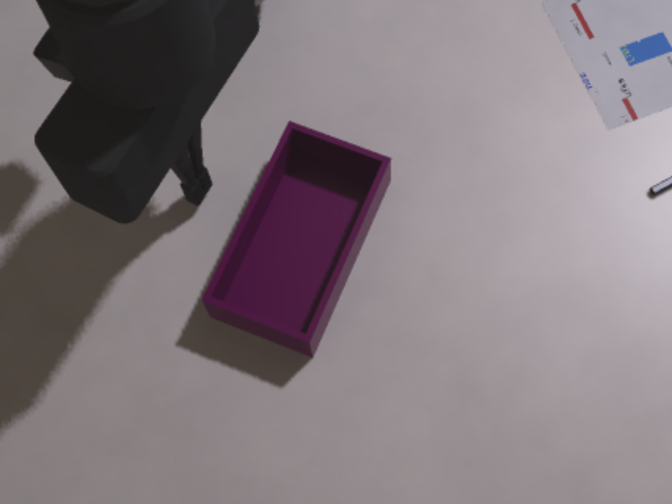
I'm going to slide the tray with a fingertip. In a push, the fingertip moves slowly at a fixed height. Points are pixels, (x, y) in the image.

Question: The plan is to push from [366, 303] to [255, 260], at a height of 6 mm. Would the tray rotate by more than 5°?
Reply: Yes.
